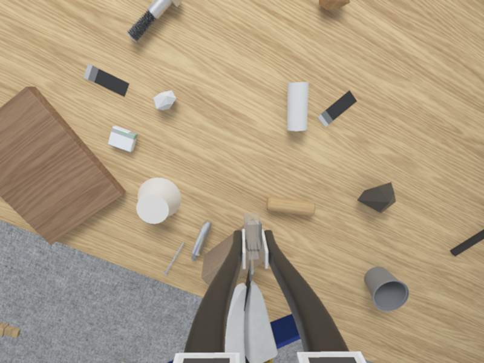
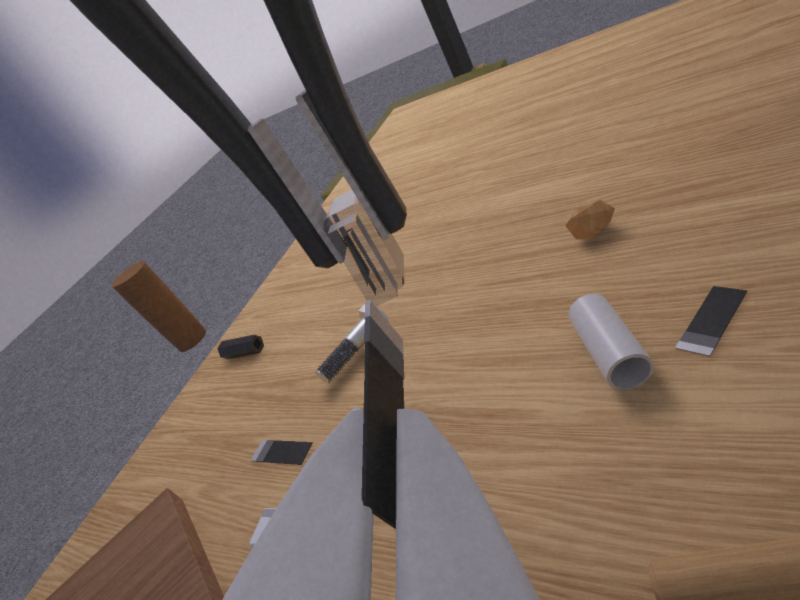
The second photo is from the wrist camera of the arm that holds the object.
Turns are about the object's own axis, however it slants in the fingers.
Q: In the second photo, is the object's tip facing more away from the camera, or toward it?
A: away

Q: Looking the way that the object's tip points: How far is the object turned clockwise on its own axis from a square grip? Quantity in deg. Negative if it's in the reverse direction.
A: -27.2
